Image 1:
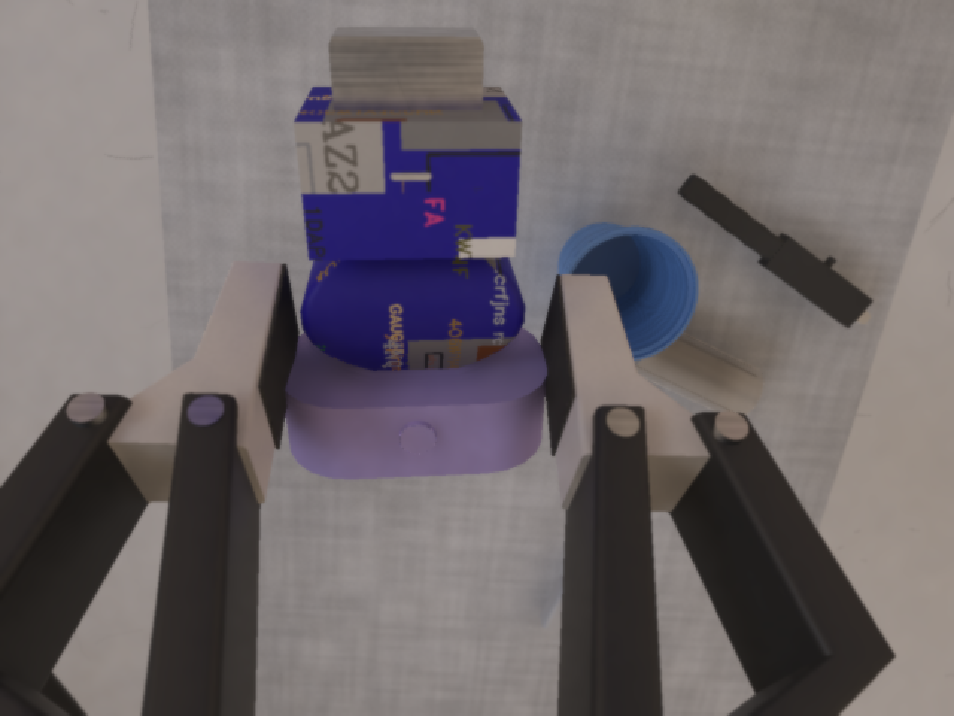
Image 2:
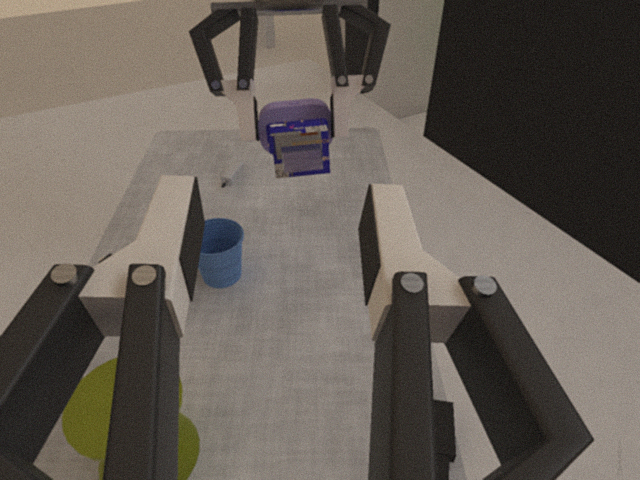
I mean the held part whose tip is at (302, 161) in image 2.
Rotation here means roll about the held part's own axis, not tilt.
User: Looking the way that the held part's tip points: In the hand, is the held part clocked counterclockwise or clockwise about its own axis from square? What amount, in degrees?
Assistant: 3° clockwise

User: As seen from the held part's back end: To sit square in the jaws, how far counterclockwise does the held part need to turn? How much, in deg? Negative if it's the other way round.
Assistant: 3

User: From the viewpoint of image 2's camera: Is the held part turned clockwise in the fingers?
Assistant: No

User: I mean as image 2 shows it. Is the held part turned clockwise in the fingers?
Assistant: No
